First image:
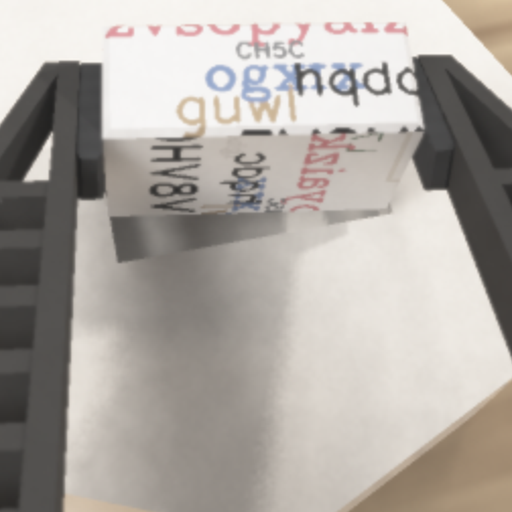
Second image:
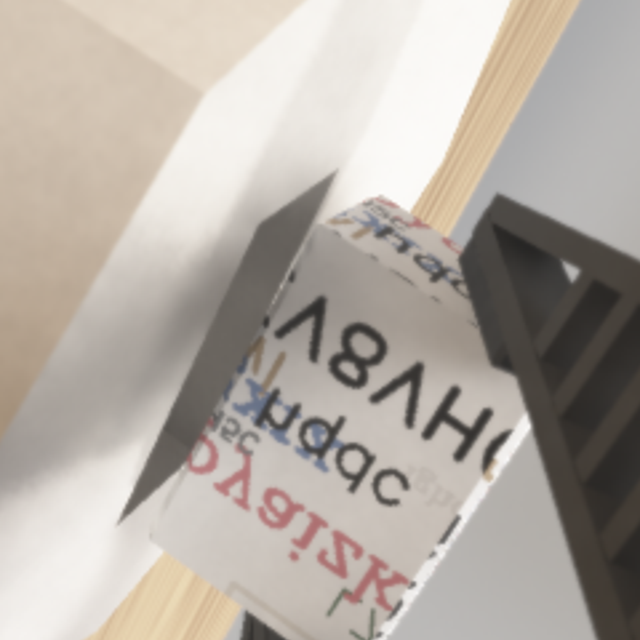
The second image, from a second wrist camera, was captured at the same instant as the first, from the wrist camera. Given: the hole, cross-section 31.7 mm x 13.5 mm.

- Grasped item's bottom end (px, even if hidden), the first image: (244,163)
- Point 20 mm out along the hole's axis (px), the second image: (432,497)

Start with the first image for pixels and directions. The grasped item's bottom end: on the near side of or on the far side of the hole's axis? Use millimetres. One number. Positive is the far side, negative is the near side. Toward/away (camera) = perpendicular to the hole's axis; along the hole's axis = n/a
+1.3

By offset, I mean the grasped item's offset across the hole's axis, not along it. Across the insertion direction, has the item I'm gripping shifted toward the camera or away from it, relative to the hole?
It has shifted away from the camera.

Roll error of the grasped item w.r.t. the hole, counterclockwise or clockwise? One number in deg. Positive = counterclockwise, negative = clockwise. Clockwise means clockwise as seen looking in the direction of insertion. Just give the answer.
-8.9
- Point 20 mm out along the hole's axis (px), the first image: (261,101)
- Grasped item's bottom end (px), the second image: (257,363)
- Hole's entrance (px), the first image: (244,183)
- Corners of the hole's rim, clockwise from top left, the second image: (258,223), (339,167), (196,453), (114,527)
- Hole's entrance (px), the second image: (224,352)
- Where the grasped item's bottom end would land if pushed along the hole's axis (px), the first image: (242,172)
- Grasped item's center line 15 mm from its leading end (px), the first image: (256,101)
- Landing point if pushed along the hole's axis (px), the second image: (232,346)
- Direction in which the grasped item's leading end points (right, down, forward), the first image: [-0.06, 0.52, 0.85]
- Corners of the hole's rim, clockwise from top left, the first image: (98,153), (361,110), (393,213), (117,263)

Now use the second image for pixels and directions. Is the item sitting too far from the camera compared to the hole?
Yes
